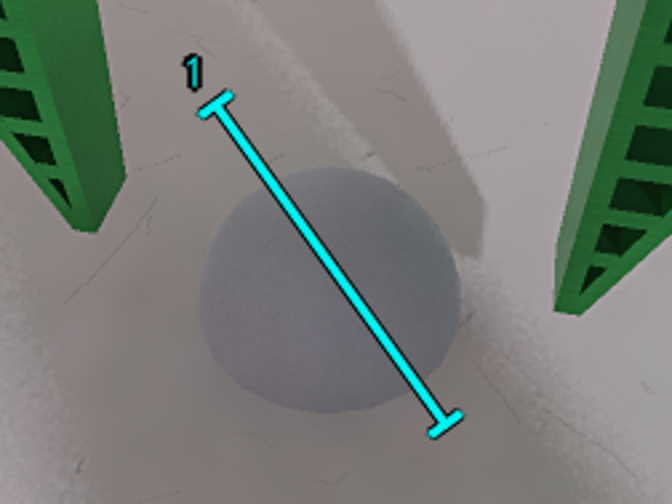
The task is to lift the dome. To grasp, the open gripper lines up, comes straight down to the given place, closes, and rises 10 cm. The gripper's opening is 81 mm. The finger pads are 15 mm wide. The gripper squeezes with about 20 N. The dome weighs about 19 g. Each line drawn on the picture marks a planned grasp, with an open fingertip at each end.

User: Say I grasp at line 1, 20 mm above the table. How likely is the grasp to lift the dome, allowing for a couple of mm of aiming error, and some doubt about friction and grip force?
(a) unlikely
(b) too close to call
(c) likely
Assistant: a
